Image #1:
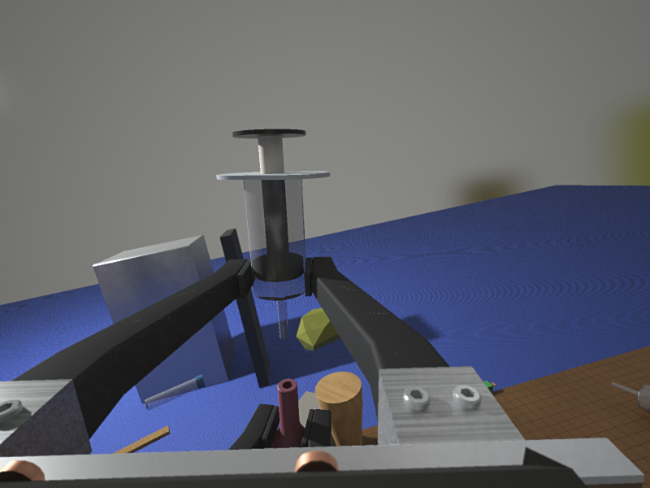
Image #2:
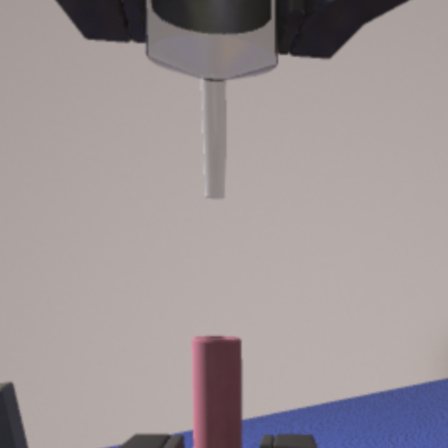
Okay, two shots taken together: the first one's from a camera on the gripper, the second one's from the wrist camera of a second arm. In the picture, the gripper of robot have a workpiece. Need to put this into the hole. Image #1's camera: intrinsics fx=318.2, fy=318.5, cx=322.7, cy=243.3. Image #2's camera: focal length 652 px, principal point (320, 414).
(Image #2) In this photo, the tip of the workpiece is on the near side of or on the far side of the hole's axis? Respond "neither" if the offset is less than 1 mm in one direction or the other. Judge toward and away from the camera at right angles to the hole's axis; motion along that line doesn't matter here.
neither
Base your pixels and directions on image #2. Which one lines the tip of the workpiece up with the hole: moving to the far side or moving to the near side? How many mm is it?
0.0 mm
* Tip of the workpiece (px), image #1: (284, 337)
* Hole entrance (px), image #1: (287, 384)
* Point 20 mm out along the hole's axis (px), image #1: (284, 347)
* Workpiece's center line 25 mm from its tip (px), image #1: (280, 284)
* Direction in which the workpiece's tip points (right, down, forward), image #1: [0.03, 0.96, 0.26]
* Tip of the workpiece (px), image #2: (215, 197)
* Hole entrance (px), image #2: (216, 337)
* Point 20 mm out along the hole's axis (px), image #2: (215, 227)
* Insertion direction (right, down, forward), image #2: [-0.02, 0.98, 0.21]
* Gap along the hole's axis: 25.2 mm
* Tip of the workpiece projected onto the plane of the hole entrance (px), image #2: (216, 337)
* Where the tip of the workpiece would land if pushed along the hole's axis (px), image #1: (287, 384)
